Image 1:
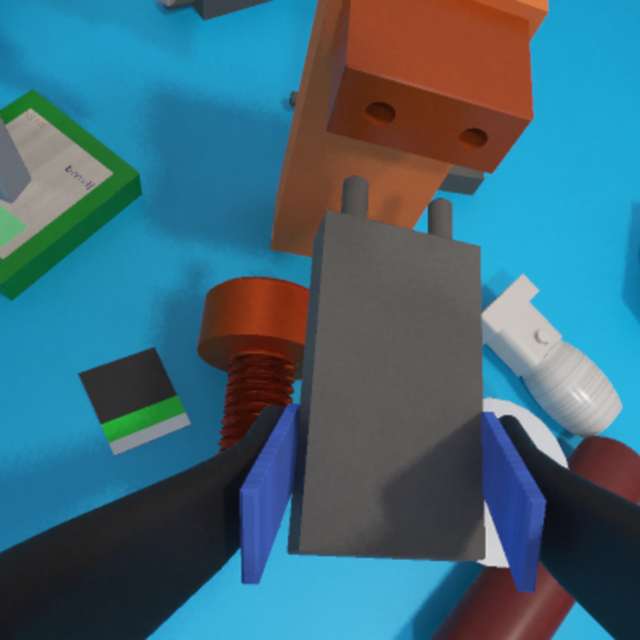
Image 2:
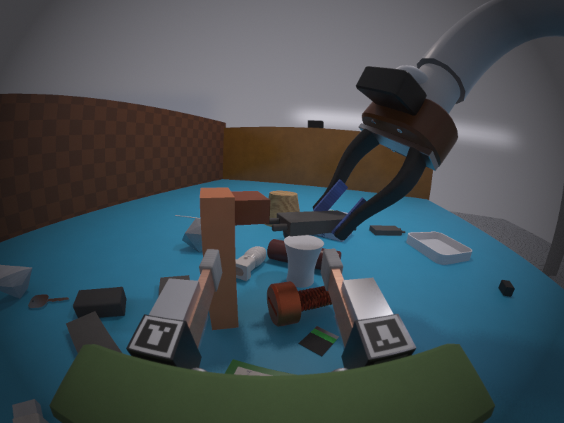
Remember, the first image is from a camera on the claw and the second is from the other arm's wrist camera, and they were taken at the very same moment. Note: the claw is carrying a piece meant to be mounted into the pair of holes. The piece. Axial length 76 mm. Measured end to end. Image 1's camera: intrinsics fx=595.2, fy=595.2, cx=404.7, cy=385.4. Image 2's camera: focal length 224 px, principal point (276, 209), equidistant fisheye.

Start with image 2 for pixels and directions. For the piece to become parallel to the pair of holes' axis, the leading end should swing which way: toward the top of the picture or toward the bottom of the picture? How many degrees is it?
0°

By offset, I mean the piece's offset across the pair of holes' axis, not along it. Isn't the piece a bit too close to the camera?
No

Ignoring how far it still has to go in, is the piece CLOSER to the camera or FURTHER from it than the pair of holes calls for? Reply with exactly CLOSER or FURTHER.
FURTHER

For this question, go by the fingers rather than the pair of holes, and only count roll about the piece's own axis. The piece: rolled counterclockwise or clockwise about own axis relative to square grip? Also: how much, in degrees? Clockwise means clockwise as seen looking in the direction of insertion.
Clockwise, 18°
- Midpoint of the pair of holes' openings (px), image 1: (427, 126)
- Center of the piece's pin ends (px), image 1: (399, 193)
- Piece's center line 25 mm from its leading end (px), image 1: (395, 297)
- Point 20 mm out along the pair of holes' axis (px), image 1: (426, 214)
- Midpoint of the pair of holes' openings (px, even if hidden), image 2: (263, 205)
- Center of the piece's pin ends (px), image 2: (268, 224)
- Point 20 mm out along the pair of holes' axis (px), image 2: (287, 205)
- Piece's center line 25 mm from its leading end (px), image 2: (297, 222)
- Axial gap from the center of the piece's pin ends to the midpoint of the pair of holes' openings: 4.9 mm
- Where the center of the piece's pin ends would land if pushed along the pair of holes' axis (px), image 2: (263, 224)
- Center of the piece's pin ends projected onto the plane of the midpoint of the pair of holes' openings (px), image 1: (399, 174)

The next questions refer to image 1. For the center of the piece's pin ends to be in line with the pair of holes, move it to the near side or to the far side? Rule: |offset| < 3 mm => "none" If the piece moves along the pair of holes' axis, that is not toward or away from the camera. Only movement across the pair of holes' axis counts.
Near side

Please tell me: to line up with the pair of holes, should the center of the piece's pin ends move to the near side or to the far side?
Near side
